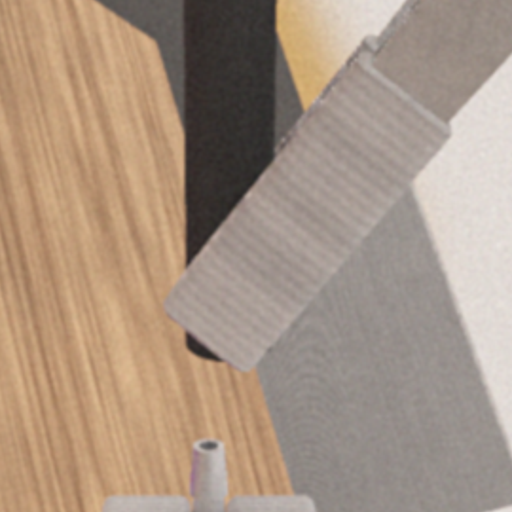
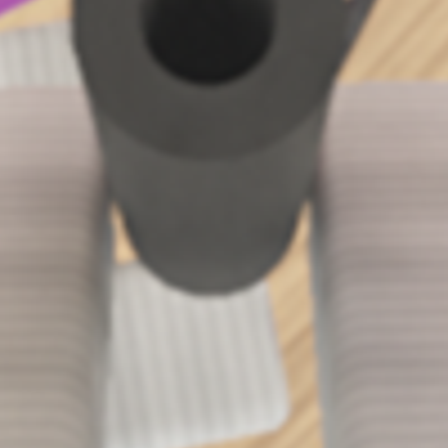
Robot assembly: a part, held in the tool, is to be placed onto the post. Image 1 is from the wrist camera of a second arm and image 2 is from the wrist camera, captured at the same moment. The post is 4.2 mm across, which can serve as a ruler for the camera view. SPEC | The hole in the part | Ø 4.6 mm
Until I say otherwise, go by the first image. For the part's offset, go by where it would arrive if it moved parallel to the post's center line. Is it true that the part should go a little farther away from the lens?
No
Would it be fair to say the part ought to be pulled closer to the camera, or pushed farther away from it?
pulled
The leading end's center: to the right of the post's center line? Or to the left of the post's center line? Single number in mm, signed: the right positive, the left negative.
2
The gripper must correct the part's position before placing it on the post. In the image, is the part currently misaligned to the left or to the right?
To the right
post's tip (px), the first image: x=208, y=445
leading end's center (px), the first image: x=228, y=346
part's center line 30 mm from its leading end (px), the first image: x=230, y=64
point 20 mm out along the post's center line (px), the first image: x=208, y=268
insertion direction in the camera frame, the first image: [0.00, 0.97, 0.25]
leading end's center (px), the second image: x=210, y=200
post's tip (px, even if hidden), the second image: x=176, y=191
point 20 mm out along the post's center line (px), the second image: x=170, y=134
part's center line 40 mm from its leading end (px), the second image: x=208, y=55
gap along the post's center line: 11 mm
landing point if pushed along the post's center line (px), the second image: x=211, y=226
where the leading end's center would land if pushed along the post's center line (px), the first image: x=228, y=439
